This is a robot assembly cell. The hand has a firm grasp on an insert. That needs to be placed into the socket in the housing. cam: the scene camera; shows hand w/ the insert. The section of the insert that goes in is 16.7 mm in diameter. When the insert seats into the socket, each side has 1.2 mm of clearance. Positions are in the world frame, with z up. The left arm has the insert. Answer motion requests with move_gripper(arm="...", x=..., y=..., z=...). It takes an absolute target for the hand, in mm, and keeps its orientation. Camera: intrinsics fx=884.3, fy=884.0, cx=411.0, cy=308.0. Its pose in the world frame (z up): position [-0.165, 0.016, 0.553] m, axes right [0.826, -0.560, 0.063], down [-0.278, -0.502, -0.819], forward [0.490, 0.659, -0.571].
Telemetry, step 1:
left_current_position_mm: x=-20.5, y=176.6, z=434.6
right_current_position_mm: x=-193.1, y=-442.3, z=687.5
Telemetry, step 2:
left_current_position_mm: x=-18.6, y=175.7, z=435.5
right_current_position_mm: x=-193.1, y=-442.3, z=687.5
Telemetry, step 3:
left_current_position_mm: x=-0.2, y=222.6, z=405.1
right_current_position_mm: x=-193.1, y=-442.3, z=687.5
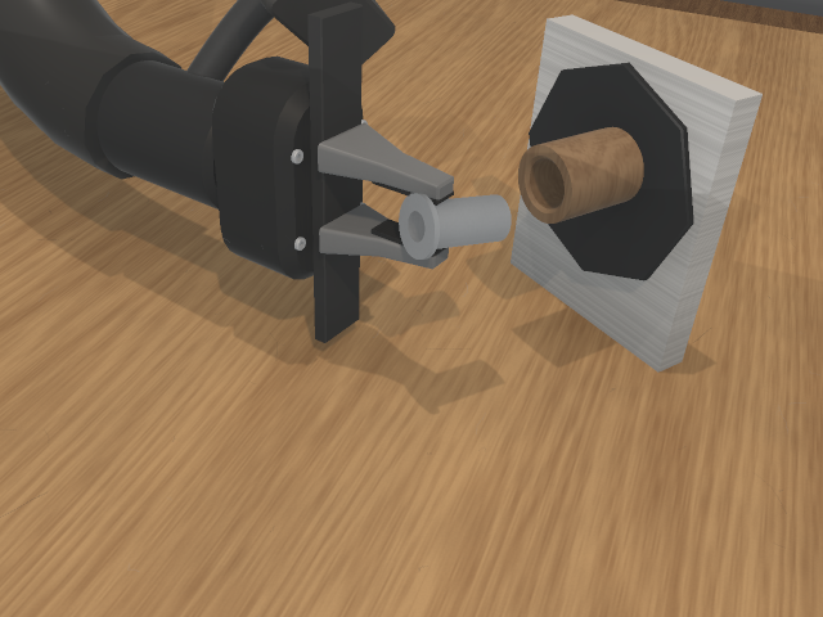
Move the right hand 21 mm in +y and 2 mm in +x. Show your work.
Now at x=-193.1, y=-442.3, z=687.5
Move by x=2.0, y=21.0, z=0.0
x: -193.1 + 2.0 = -191.1
y: -442.3 + 21.0 = -421.3
z: 687.5 + 0.0 = 687.5
Answer: move_gripper(arm="right", x=-191.1, y=-421.3, z=687.5)
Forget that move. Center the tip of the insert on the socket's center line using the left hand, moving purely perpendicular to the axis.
move_gripper(arm="left", x=-0.2, y=226.1, z=411.0)
